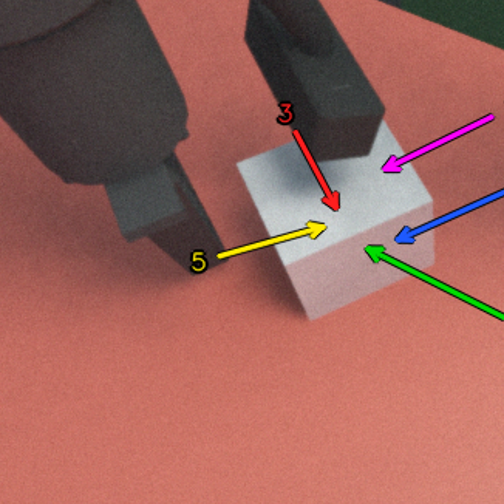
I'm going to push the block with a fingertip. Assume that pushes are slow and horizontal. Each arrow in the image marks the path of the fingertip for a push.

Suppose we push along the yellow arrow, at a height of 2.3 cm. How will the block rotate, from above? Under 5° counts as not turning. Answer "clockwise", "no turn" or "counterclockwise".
no turn
